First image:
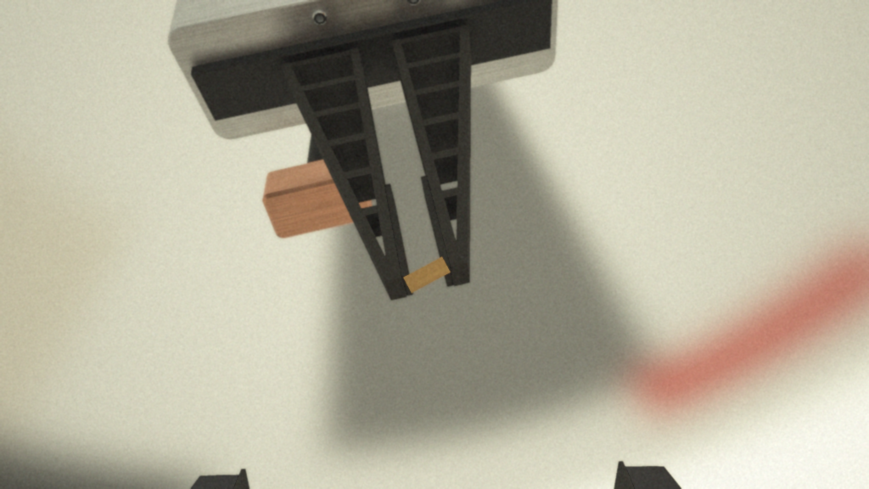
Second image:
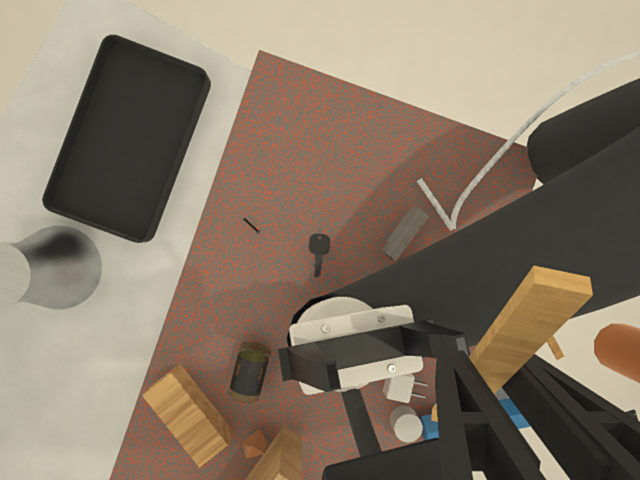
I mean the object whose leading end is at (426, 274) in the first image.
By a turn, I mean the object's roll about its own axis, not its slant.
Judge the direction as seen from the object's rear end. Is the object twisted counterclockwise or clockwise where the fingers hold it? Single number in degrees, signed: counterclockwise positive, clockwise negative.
-16
